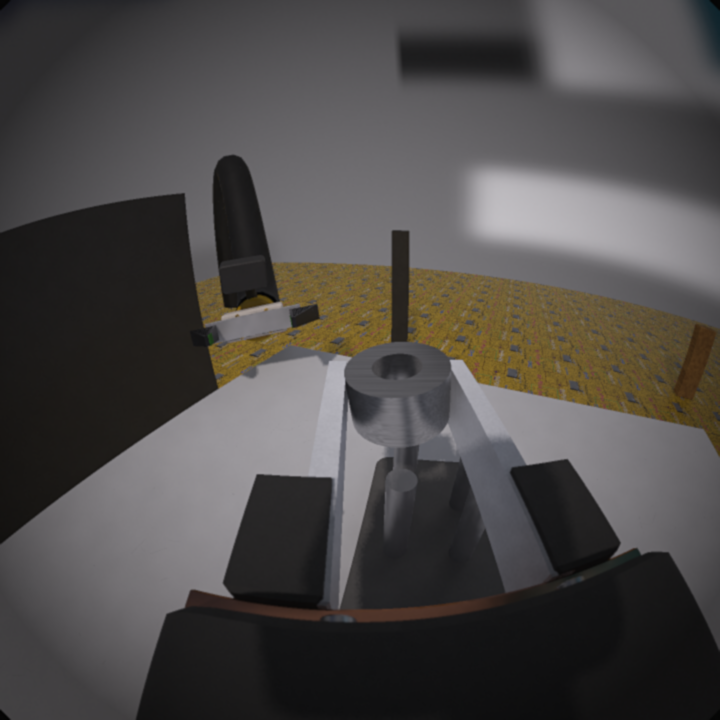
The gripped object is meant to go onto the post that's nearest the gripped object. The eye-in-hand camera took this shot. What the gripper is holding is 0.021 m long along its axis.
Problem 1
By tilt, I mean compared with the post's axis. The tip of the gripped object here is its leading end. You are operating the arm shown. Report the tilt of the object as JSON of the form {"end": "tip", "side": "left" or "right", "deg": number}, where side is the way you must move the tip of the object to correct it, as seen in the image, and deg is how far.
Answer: {"end": "tip", "side": "left", "deg": 5}

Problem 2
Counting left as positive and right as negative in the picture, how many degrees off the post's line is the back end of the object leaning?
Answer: 5°

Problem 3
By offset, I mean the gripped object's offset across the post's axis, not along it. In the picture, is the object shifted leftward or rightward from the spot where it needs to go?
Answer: It's shifted leftward.

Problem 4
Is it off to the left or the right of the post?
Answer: left

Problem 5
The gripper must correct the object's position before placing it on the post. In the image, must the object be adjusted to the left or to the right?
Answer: To the right

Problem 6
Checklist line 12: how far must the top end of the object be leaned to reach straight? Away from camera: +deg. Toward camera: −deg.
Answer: 4°

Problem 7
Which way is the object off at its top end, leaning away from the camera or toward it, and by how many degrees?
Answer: Toward the camera, 4°

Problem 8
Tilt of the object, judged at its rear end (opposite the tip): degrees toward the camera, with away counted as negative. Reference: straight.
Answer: 4°

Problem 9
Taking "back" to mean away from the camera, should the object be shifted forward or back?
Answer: back

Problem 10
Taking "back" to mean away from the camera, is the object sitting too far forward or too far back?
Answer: too far forward

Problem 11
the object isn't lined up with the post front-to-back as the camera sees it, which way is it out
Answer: forward, toward the camera
